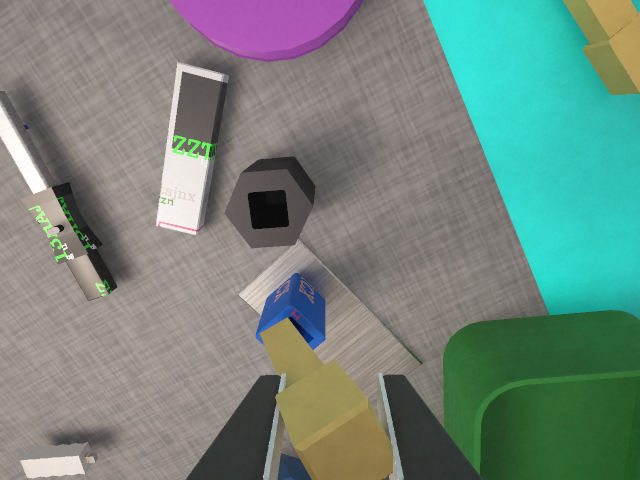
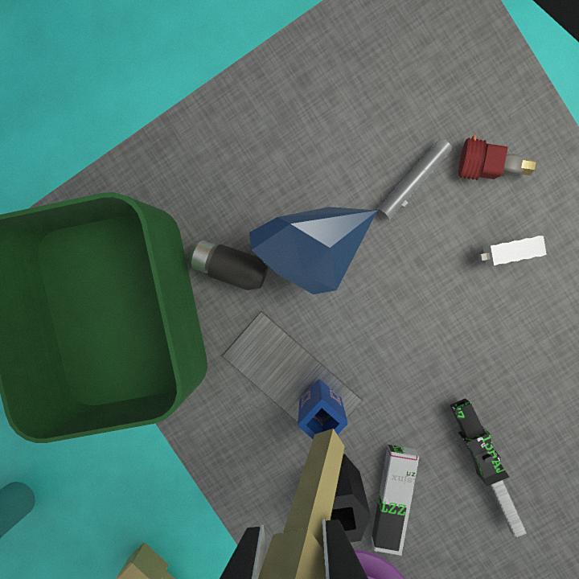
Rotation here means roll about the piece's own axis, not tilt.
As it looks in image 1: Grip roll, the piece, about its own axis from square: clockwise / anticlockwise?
Anticlockwise
